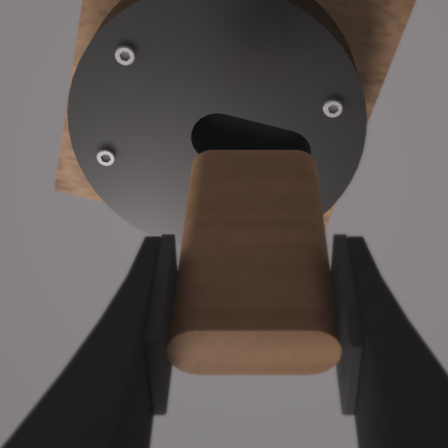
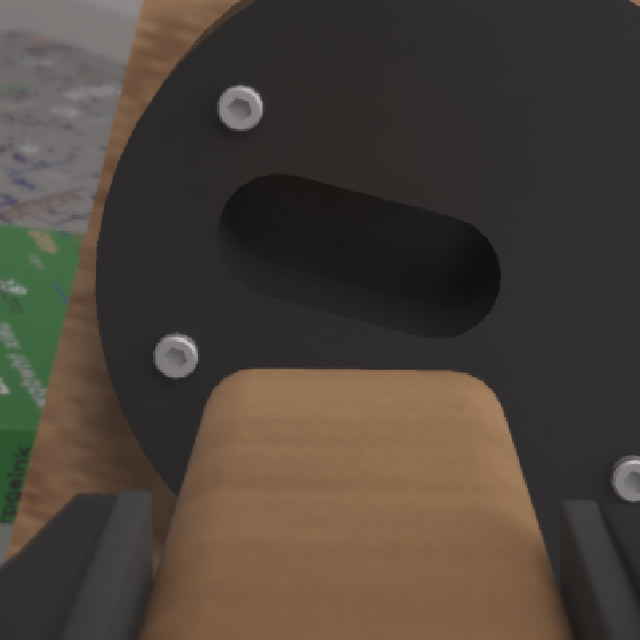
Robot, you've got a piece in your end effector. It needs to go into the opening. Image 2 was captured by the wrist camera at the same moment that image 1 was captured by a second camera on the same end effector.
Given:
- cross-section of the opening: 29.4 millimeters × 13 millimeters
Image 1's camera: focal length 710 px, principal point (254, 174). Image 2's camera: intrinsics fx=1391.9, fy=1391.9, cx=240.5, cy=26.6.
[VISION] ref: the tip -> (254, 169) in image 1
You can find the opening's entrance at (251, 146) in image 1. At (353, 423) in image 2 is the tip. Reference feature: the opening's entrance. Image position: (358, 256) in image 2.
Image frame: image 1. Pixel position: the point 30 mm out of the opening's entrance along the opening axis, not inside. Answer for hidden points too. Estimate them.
(249, 216)
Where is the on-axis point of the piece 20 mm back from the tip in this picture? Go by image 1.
(254, 229)
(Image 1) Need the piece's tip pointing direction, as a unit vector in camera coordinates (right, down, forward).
[0.00, -0.56, 0.83]
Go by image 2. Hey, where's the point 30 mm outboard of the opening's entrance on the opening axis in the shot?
(365, 365)
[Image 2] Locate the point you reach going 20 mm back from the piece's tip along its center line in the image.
(353, 524)
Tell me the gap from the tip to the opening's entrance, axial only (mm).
24
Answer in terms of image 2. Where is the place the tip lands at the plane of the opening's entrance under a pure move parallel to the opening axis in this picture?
(349, 327)
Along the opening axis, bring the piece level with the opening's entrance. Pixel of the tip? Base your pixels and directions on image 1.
(255, 117)
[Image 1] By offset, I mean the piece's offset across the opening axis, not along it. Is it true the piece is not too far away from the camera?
Yes
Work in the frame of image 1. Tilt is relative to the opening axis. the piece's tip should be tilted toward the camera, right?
no
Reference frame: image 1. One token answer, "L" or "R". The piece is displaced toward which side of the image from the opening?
R
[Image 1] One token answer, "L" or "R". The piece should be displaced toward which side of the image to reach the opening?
L
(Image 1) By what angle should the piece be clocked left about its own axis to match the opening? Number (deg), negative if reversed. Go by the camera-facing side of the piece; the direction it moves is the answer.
-15
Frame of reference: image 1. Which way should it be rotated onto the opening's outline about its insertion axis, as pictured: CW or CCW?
CW
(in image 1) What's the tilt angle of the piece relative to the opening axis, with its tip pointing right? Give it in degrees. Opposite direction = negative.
-1
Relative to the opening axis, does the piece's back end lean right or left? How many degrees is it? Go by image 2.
1° left
